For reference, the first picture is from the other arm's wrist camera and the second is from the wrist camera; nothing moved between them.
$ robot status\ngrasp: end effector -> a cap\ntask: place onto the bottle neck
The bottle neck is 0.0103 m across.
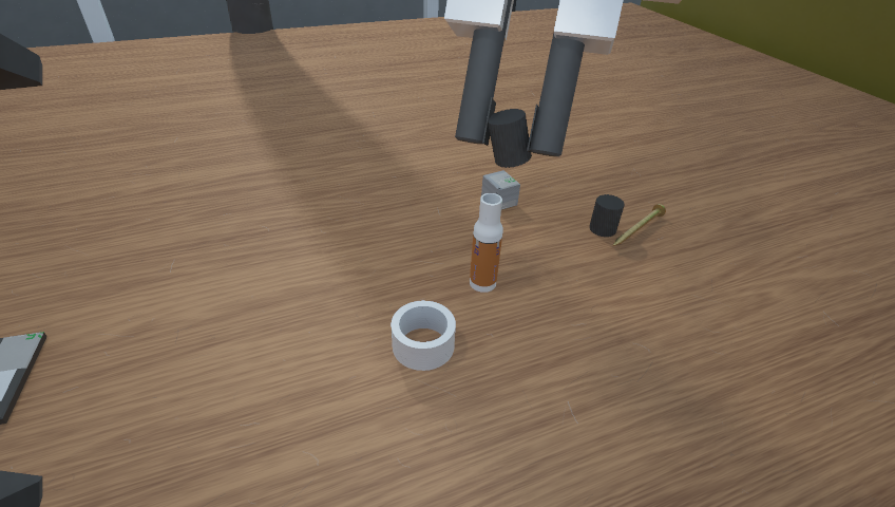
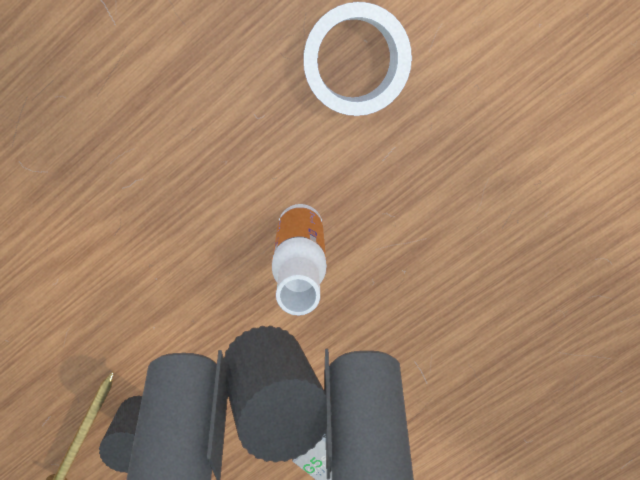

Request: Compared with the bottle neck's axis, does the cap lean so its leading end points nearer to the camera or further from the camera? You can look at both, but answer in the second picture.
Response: Further
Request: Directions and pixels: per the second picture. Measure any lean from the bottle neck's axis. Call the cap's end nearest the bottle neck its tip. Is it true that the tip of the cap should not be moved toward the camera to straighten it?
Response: No
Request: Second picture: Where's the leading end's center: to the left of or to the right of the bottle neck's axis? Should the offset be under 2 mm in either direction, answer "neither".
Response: Left
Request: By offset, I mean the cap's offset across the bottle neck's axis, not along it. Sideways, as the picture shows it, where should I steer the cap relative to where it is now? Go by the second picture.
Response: Further right
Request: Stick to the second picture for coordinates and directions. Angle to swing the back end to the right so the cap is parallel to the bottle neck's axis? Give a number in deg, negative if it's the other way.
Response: -15
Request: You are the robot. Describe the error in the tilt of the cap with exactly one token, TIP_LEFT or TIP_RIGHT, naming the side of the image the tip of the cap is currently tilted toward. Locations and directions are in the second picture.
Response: TIP_LEFT
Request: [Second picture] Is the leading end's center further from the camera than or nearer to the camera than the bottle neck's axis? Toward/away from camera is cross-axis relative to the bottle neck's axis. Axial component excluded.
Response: Further
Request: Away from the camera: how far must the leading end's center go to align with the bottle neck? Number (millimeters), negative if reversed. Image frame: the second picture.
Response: -6.4
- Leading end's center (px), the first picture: (513, 158)
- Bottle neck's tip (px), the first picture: (491, 198)
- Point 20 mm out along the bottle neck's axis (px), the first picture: (495, 160)
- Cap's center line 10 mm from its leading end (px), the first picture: (509, 138)
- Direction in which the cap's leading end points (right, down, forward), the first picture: [0.23, 0.79, 0.56]
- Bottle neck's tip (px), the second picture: (298, 295)
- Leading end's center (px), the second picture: (262, 362)
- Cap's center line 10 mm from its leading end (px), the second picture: (273, 389)
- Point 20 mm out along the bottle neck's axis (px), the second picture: (296, 338)
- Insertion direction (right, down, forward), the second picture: [-0.02, -0.33, 0.94]
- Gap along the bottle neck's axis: 19.3 mm
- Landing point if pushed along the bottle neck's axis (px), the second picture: (268, 318)
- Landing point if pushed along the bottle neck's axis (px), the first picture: (508, 195)
